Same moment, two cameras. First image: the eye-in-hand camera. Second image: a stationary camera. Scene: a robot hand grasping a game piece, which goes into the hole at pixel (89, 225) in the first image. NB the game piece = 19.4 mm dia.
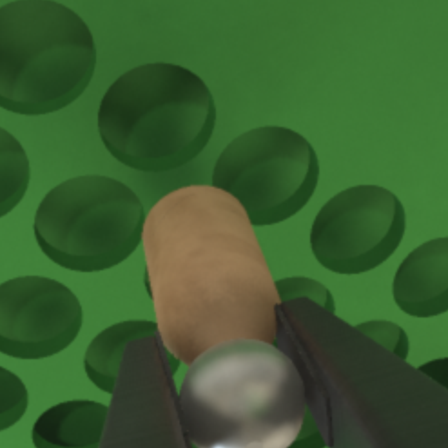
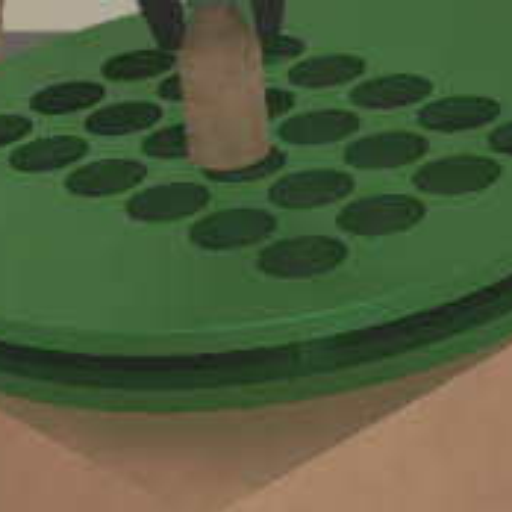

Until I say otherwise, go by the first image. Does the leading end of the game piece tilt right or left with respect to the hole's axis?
Right
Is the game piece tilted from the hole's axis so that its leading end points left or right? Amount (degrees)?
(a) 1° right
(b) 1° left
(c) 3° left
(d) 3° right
d
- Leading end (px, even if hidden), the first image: [196, 232]
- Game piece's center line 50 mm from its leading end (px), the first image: [249, 431]
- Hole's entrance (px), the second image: [310, 188]
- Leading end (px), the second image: [228, 153]
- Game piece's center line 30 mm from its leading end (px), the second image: [217, 32]
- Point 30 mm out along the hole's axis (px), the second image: [295, 69]
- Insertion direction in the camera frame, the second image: [0.15, 0.79, 0.60]
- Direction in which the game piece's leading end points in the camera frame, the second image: [0.11, 0.79, 0.61]
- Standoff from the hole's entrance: 10 mm
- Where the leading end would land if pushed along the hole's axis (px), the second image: [234, 193]
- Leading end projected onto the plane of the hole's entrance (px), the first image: [185, 204]
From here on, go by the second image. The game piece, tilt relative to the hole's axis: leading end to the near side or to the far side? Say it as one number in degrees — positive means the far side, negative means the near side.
0
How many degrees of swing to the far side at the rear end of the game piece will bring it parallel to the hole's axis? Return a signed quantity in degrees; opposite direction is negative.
0
